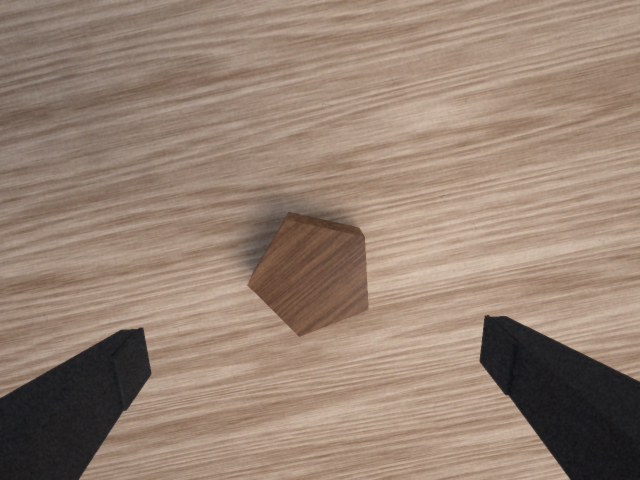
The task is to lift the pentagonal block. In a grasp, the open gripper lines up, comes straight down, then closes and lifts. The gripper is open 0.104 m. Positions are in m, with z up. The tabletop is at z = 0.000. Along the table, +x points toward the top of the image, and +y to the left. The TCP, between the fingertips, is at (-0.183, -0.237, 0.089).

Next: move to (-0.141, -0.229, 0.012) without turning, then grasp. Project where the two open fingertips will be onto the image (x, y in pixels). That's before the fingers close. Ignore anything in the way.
(190, 183) and (402, 177)

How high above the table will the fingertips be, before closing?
0.012 m

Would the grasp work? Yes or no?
No

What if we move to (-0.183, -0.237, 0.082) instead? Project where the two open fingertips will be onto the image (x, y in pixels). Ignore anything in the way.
(158, 336) and (470, 325)

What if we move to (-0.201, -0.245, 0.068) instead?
(198, 360) and (469, 349)
